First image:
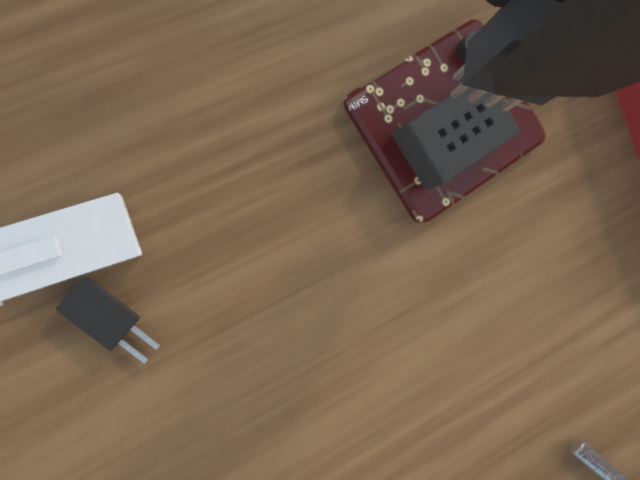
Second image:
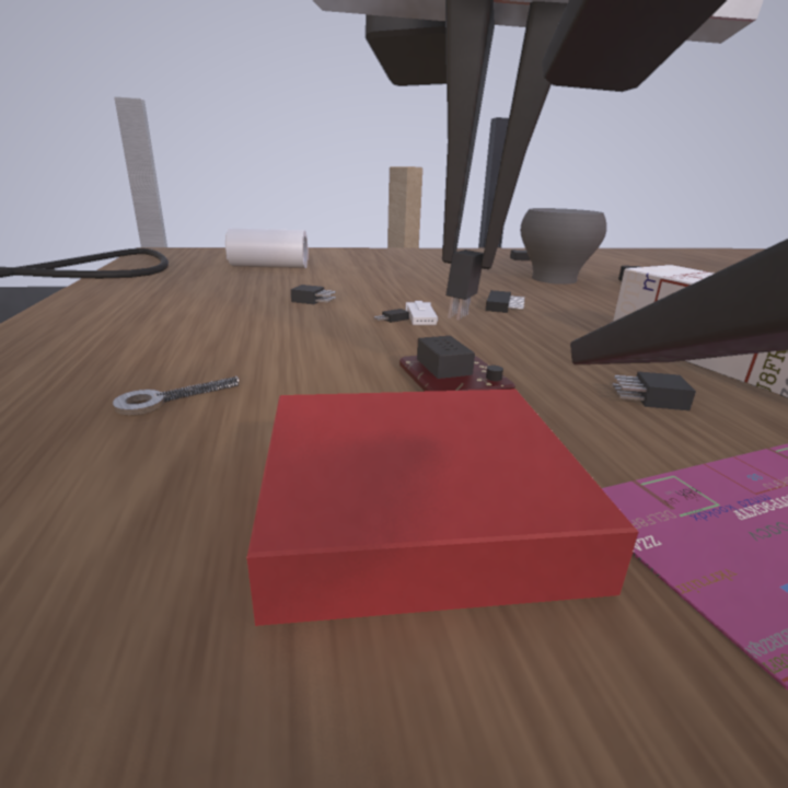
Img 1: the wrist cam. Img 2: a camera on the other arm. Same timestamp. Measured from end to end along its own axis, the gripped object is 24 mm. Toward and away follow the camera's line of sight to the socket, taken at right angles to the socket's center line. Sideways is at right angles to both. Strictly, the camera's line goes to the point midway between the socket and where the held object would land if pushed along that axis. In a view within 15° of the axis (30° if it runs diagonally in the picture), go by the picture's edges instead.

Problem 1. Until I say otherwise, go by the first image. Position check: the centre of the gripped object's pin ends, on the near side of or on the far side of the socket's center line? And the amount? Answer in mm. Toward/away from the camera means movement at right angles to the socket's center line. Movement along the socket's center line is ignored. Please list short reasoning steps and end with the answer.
The first image: tip at (480, 93), socket at (466, 127)
The second image: tip at (458, 316), socket at (445, 344)
Let g be the gap along the axis, d the offset away from the first image's camera, and s the offset downward in the first image
s ≈ -4.7 mm
In the first image it looks 4.8 mm out along the axis: 0.53 g + 0.85 d + 0.03 s = 4.8
In the second image it looks 11.3 mm out along the axis: 0.95 g - 0.3 d - 0.12 s = 11.3
Solving: g = 11.0 mm, d = -1.0 mm
Answer: 1.0 mm to the near side
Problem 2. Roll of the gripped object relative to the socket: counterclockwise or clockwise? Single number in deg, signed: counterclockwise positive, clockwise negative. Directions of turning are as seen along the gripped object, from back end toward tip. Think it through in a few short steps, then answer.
Across its tip, its midline runs from (451, 85) to (508, 100)
Matched to the socket, that would run from (457, 107) to (502, 78)
So it's rolled about 44° clockwise
Answer: -44
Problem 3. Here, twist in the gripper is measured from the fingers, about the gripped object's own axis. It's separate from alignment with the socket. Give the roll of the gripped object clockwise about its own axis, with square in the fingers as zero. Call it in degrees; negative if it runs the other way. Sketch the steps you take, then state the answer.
Across its tip, its midline runs from (451, 85) to (508, 100)
Square in the fingers, that would run from (451, 92) to (508, 93)
So it's rolled about 13° clockwise
Answer: +13
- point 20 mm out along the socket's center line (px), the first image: (524, 99)
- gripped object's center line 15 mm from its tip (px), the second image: (464, 277)
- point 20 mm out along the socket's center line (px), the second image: (449, 294)
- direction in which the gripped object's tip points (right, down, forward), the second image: [-0.12, 0.91, 0.40]
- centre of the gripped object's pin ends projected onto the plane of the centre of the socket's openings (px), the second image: (455, 343)
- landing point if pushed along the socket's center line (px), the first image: (452, 109)
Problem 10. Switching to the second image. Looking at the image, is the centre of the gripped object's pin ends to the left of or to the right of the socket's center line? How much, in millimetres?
4.0 mm right
